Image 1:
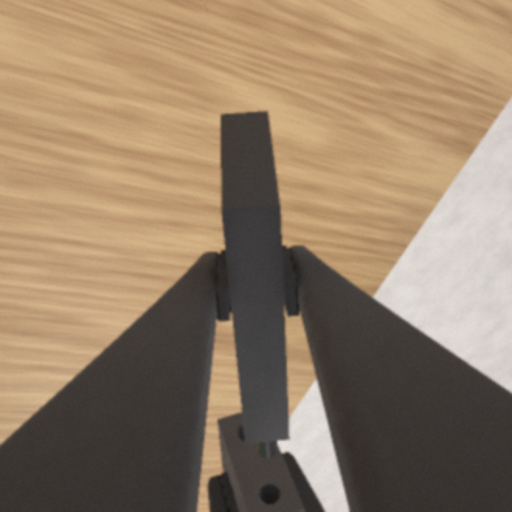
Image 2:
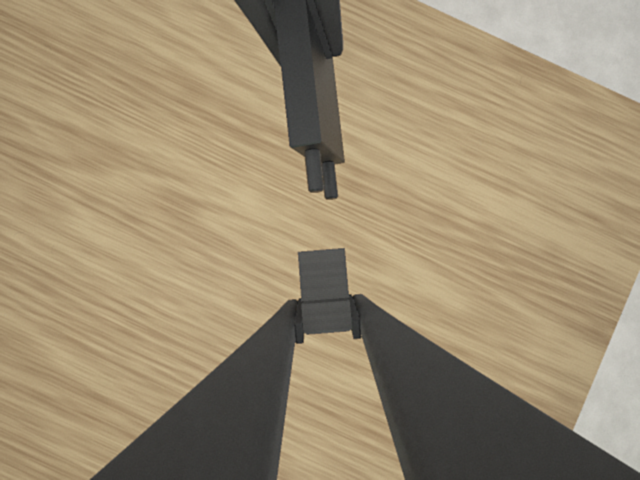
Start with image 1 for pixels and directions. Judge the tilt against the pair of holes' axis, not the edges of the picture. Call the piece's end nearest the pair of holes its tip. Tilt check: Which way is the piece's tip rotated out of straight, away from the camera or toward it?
The tip is rotated 3.9° away from the camera.
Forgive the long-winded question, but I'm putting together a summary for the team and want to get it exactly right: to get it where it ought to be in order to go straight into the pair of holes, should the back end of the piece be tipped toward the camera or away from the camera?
Away
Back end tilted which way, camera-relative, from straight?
Toward the camera.
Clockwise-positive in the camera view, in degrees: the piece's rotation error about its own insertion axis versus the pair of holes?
15.8°
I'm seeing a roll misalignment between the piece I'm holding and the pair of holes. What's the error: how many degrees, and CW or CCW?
15.8° CW
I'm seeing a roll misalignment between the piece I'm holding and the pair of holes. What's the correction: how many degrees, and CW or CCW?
15.8° CCW
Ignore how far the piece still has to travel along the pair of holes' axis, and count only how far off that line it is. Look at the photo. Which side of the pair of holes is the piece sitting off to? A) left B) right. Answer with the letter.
B
